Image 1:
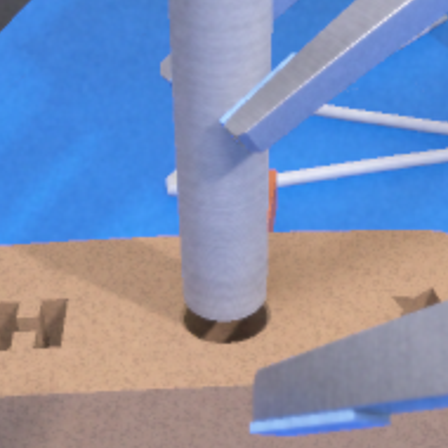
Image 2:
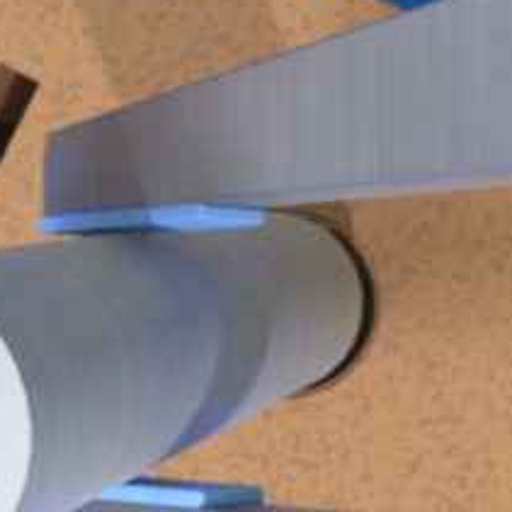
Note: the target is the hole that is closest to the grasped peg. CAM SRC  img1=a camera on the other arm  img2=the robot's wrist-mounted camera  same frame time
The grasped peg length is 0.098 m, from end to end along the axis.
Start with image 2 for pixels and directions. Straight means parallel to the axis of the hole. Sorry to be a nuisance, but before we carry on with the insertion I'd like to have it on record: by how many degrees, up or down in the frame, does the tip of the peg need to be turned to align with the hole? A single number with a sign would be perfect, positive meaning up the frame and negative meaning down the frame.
-6°
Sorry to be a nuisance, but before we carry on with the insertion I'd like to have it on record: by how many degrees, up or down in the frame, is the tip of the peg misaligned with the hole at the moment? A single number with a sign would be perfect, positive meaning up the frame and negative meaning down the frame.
+6°
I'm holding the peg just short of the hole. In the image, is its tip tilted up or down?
Up
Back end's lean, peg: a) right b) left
b
